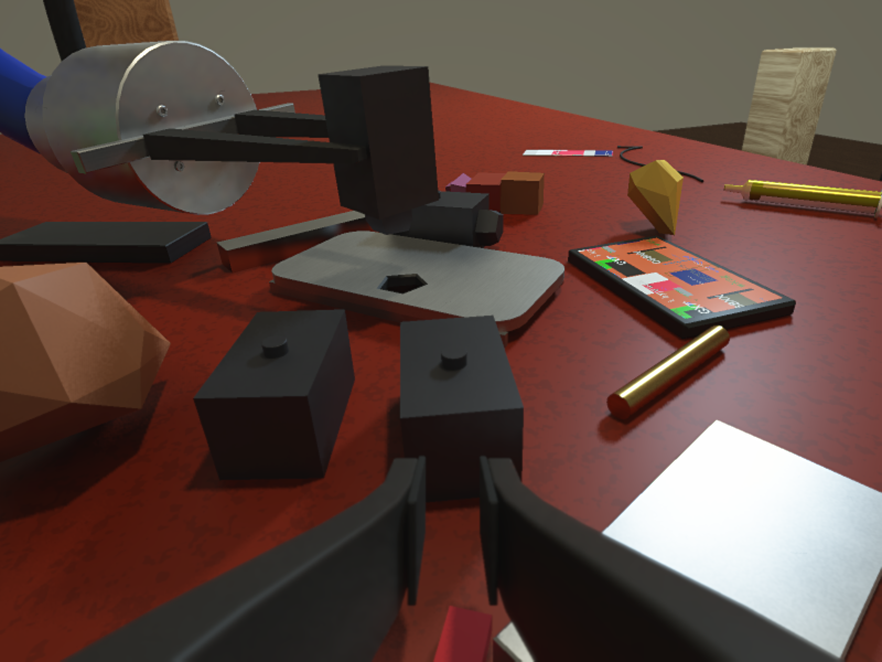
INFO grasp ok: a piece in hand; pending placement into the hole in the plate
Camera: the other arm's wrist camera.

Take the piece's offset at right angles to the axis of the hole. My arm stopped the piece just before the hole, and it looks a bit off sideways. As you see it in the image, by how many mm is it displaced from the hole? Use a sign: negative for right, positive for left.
+2.0 mm
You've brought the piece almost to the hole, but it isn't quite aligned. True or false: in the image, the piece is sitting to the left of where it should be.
True
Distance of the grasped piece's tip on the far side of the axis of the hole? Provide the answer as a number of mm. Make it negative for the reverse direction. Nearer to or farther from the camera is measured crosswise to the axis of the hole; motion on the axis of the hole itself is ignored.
-2.9
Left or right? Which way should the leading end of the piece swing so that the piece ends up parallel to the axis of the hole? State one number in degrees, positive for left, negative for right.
+2
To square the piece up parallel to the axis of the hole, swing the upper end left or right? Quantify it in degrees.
2° right
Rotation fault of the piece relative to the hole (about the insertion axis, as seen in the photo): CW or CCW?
CW
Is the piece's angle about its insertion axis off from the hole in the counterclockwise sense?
No.
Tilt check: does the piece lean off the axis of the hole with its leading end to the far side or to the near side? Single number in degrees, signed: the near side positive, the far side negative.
-2
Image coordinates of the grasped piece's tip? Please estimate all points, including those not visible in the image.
[392, 228]
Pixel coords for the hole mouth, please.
[402, 283]
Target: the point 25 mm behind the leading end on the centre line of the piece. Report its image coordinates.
[385, 171]
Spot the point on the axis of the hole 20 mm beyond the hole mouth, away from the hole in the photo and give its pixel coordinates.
[398, 243]
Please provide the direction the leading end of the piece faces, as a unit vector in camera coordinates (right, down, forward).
[0.07, 0.87, 0.50]
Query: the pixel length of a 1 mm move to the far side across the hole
0.8
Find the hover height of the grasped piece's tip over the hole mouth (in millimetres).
28.2
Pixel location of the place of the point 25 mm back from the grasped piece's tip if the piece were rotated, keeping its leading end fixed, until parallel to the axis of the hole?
[387, 171]
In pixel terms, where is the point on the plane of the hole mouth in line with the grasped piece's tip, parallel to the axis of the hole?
[398, 285]
